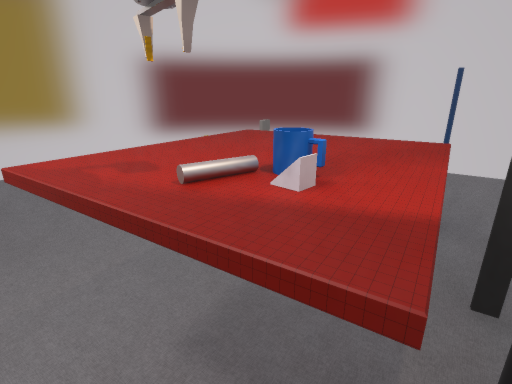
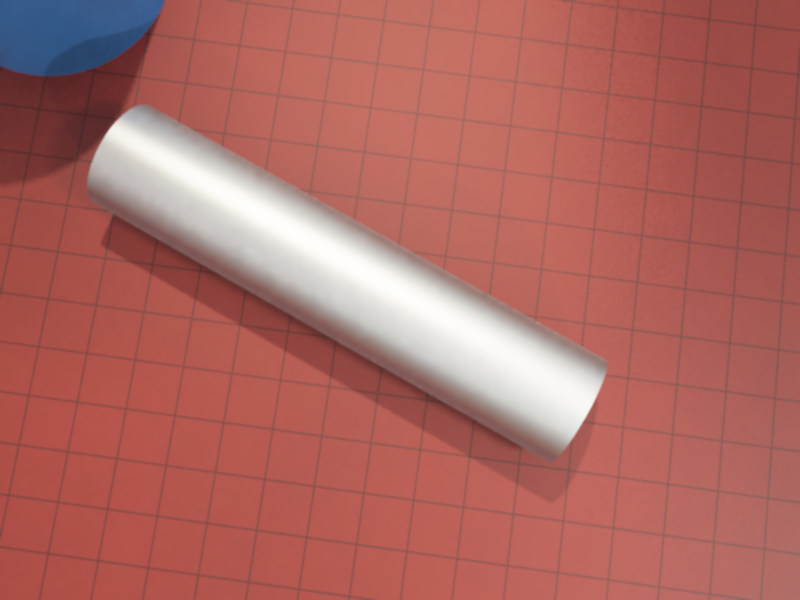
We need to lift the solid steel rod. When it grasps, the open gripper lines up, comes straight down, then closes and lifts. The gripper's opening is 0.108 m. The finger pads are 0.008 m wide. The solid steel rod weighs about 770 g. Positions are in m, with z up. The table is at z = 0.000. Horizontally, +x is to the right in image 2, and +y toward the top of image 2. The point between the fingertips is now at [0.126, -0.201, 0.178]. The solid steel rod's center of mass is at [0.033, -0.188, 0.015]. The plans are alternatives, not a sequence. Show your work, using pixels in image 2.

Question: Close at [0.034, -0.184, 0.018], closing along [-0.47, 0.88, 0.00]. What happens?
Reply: Open fingertips: [255, 86] and [446, 444]
Their height above the table: 0.018 m
Way in: clear.
The fingers overlap it by 0.012 m from their tips.
They meet a corner or a slope.
That's too steep for friction to hold.
Answer: It slips out of the fingers as they lift.

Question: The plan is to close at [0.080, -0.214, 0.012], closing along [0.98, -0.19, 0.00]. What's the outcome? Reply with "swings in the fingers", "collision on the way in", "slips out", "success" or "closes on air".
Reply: Open fingertips: [325, 340] and [729, 418]
Their height above the table: 0.012 m
Way in: a finger hits the solid steel rod at [324, 320].
Answer: collision on the way in

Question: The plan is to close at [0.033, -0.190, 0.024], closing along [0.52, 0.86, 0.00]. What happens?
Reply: Open fingertips: [227, 464] and [450, 106]
Their height above the table: 0.024 m
Way in: clear.
The fingers overlap it by 0.006 m from their tips.
They meet a corner or a slope.
That's too steep for friction to hold.
Answer: It slips out of the fingers as they lift.

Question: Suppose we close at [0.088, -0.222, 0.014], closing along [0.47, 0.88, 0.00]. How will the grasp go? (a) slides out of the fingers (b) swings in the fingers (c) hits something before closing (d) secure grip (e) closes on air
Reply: Open fingertips: [463, 599] and [647, 229]
Their height above the table: 0.014 m
Way in: clear.
The fingers overlap it by 0.016 m from their tips.
Width at the pads: 0.030 m
Once gripped, the pads press on it head-on.
Weight: about 770 g
Center of mass: [345, 280], 0.065 m horizontally from the middle of where it's gripped
That's more twist than the pads can resist.
Answer: b

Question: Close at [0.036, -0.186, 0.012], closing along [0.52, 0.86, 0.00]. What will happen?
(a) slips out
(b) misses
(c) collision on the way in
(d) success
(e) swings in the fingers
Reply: Open fingertips: [247, 448] and [458, 110]
Their height above the table: 0.012 m
Way in: clear.
The fingers overlap it by 0.018 m from their tips.
Width at the pads: 0.029 m
Once gripped, the pads press on it head-on.
Weight: about 770 g
Center of mass: [345, 280], 0.002 m horizontally from the middle of where it's gripped
The pads can hold that.
Answer: d
